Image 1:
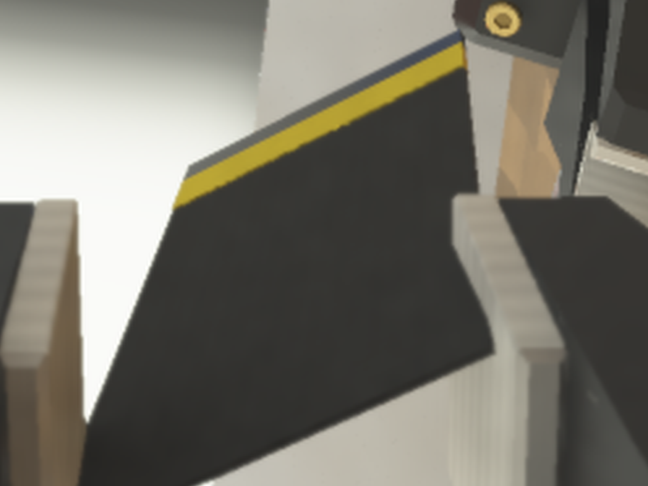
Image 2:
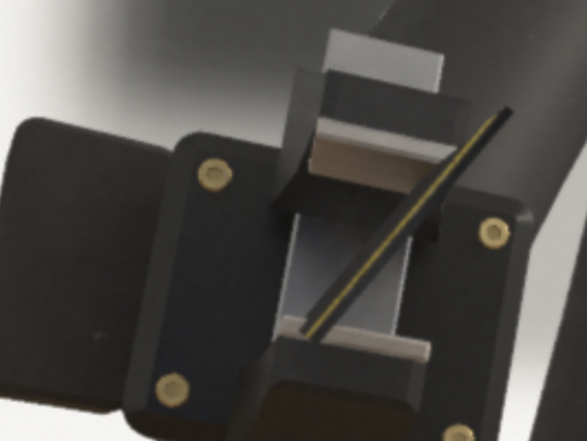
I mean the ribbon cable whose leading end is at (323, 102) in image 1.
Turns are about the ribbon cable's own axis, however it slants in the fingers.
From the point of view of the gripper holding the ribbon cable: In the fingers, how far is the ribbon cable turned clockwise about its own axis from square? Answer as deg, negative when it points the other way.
-29.1

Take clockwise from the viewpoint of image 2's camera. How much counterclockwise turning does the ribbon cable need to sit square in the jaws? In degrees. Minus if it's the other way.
29.1

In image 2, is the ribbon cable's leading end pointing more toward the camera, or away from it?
toward

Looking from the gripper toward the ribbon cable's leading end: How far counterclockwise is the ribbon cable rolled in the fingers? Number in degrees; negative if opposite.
29.1
